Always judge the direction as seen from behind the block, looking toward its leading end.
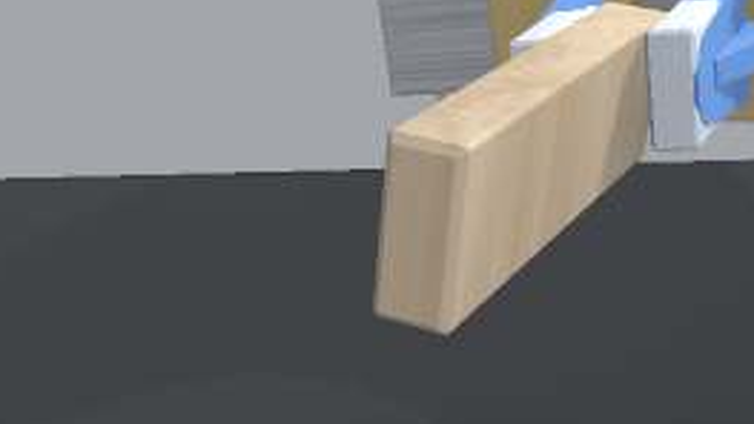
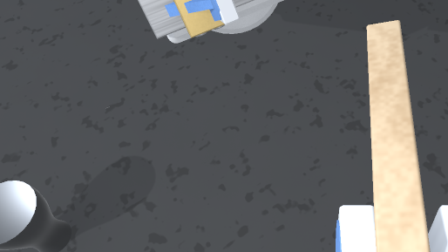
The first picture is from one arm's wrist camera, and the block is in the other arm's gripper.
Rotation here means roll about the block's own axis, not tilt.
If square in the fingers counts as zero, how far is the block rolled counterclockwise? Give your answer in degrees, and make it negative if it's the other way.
13.6
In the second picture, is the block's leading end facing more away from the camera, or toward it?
Away
